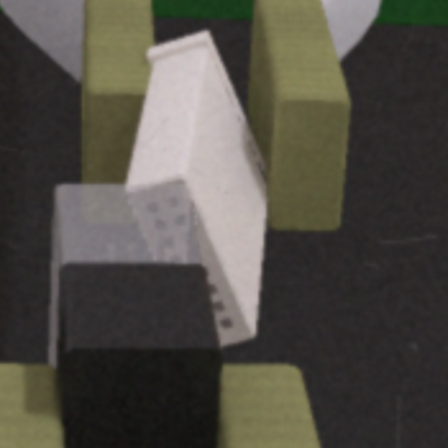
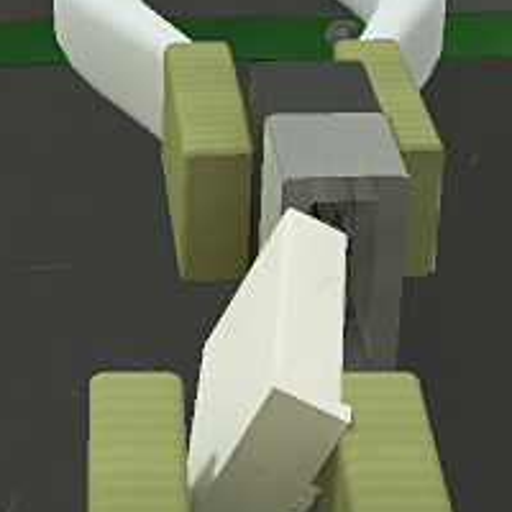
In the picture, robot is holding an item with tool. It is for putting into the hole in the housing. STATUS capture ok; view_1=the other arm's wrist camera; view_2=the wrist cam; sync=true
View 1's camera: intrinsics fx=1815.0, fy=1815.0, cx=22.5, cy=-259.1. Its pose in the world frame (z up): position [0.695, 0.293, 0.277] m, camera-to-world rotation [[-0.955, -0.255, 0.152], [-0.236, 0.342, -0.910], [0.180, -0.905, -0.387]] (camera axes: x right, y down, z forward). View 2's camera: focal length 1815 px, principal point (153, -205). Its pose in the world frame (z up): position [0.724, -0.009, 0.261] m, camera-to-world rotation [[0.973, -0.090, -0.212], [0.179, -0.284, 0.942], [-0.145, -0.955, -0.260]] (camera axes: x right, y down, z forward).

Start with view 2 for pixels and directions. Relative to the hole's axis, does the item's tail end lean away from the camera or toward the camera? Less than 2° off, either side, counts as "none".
Toward
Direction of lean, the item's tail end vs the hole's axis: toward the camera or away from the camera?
Toward
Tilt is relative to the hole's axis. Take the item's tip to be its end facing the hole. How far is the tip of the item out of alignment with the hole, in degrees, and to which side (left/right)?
11 degrees, right
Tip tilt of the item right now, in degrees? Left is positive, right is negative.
-11°
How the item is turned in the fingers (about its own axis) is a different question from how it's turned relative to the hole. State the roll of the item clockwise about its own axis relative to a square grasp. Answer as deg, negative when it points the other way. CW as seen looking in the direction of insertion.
24
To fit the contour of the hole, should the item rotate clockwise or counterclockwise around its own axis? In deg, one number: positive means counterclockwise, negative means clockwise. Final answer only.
24
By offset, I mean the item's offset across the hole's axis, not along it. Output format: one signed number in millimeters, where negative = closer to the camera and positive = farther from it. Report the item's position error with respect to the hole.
-4
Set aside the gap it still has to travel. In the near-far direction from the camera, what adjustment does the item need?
Move it farther from the camera.
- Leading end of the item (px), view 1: (189, 266)
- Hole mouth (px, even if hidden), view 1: (117, 300)
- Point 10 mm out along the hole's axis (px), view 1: (110, 239)
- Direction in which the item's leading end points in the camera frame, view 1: [-0.17, 0.30, -0.94]
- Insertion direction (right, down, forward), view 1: [0.02, 0.32, -0.95]
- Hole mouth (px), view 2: (339, 286)
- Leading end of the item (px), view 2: (274, 291)
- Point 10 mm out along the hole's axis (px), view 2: (357, 347)
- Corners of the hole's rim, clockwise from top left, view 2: (309, 202), (380, 200), (368, 366), (300, 368)
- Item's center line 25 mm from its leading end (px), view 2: (258, 464)
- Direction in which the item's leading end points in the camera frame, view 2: [0.12, -0.33, 0.94]
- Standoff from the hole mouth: 3 mm
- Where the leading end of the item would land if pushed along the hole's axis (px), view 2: (270, 273)
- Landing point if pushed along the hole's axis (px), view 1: (193, 285)
